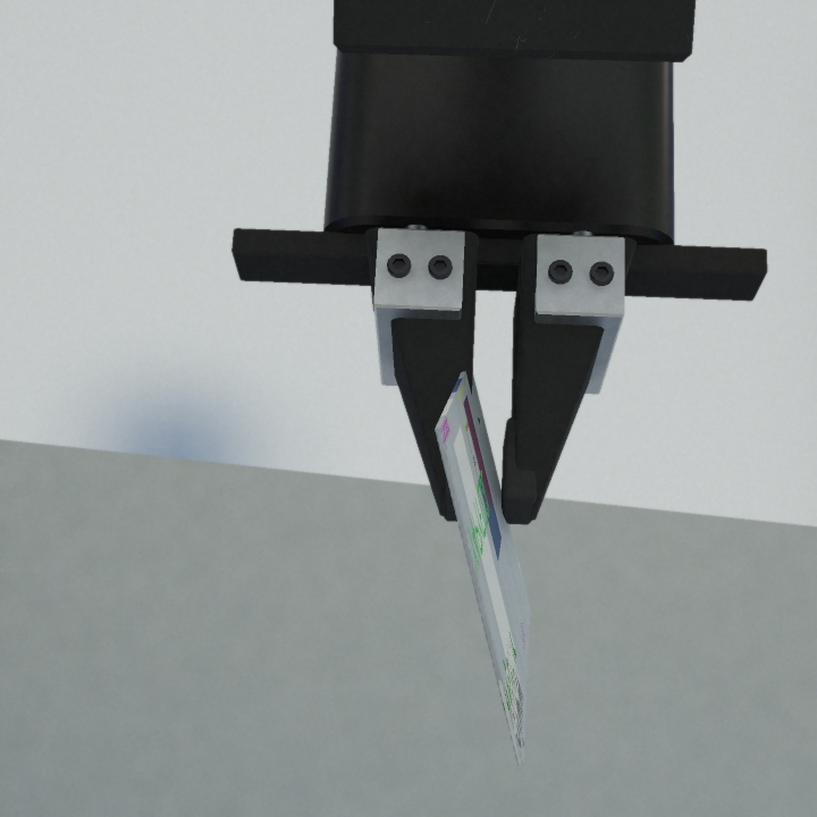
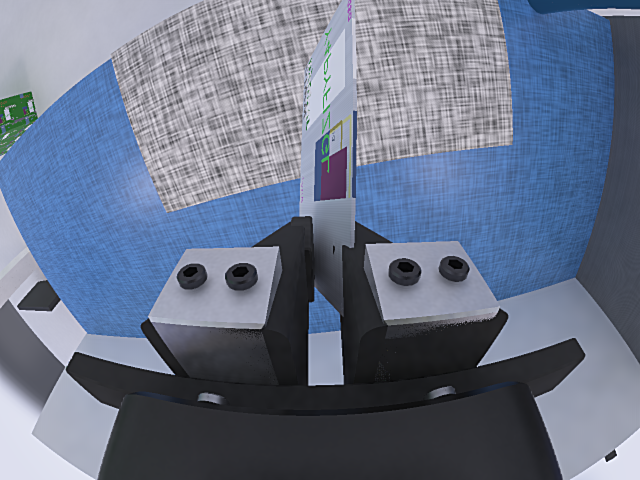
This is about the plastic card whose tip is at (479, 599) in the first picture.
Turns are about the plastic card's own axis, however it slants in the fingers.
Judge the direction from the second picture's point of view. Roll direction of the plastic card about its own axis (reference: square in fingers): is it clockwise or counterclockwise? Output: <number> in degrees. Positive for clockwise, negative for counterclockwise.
16

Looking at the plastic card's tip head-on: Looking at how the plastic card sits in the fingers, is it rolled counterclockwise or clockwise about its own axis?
Counterclockwise

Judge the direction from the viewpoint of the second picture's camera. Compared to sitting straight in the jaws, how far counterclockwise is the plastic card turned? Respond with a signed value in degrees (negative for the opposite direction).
-16
